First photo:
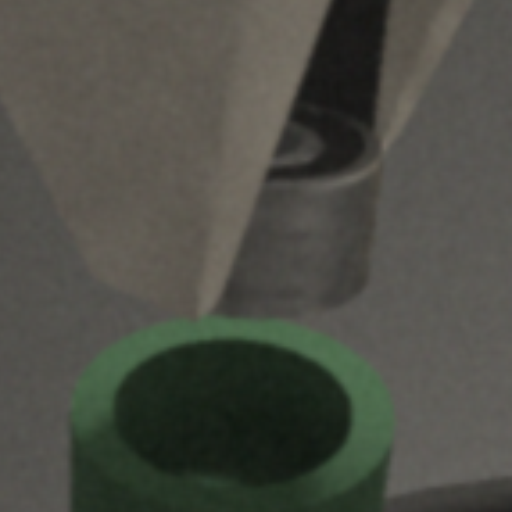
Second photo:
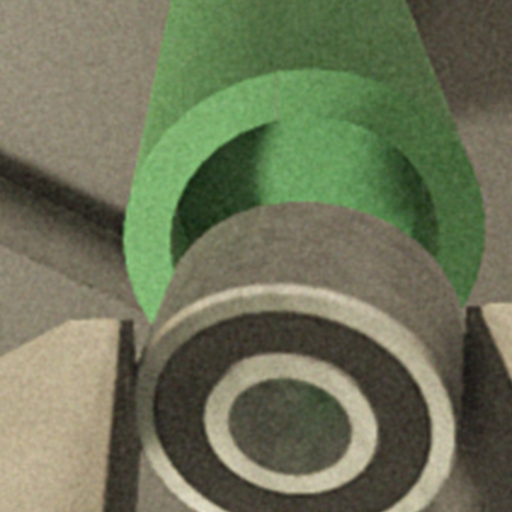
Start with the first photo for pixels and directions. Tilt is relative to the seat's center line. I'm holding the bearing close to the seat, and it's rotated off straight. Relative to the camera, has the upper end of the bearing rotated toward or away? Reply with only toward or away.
away
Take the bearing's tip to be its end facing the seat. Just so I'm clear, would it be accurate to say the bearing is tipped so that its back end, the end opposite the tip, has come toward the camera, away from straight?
No
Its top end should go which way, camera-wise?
Toward the camera.
